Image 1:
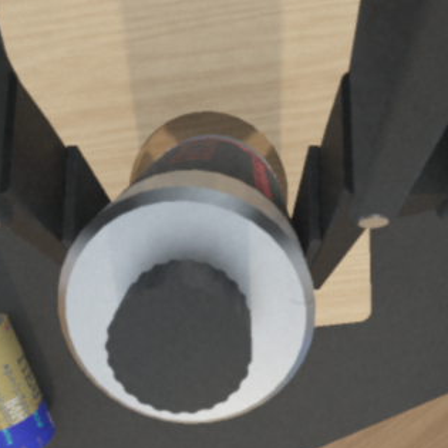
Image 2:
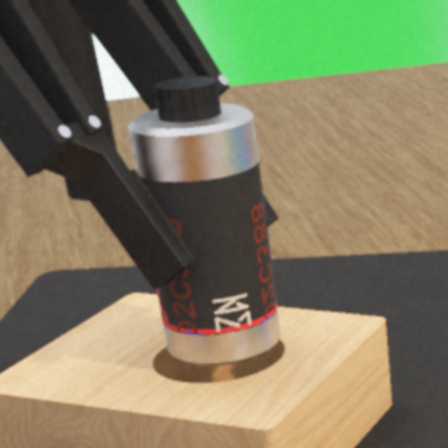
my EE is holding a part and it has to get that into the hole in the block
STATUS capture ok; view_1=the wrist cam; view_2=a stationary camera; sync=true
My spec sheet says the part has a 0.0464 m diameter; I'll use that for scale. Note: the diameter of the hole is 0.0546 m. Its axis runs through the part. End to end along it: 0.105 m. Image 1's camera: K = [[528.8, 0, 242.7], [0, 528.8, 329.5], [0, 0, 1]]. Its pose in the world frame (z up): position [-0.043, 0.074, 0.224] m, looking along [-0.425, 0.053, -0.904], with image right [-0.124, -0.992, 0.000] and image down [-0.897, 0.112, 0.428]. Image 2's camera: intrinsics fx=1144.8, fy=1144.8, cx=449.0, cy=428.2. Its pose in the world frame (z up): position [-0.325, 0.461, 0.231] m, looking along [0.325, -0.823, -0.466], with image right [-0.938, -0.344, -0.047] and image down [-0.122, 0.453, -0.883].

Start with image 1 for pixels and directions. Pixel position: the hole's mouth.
[208, 196]

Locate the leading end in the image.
[213, 206]

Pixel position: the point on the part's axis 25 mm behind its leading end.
[208, 225]

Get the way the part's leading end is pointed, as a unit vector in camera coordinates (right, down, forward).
[0.00, -0.43, 0.90]

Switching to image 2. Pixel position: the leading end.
[224, 344]

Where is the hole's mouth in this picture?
[219, 354]

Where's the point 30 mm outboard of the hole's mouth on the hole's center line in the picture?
[208, 286]

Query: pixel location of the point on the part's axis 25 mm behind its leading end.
[216, 287]

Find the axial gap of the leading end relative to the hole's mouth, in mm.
4.5

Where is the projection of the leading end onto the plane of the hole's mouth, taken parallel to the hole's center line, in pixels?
[226, 354]

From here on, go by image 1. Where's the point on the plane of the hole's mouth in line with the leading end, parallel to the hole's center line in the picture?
[213, 203]

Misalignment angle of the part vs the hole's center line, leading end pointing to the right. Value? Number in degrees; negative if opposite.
0

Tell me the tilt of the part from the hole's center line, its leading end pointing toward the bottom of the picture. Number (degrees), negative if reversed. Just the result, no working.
0

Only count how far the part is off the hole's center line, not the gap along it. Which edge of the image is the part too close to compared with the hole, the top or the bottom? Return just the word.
bottom
